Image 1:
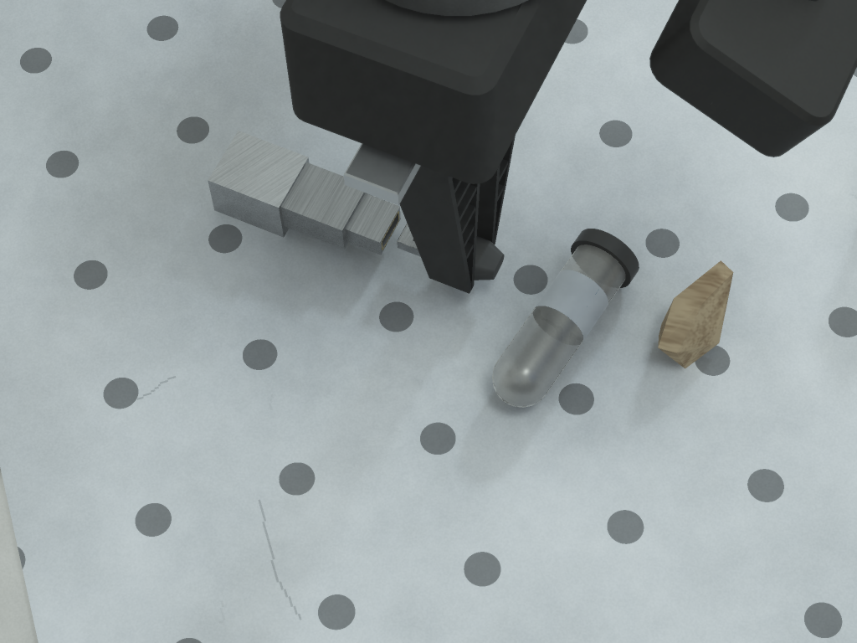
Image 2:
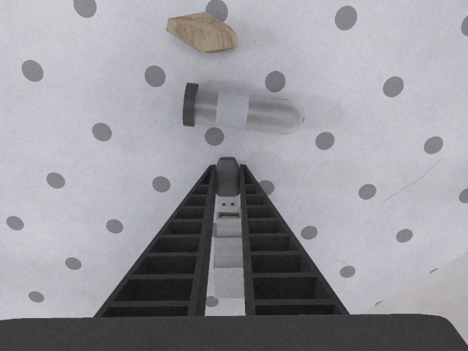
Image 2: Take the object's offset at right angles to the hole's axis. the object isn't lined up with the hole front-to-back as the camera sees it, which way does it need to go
back, away from the camera
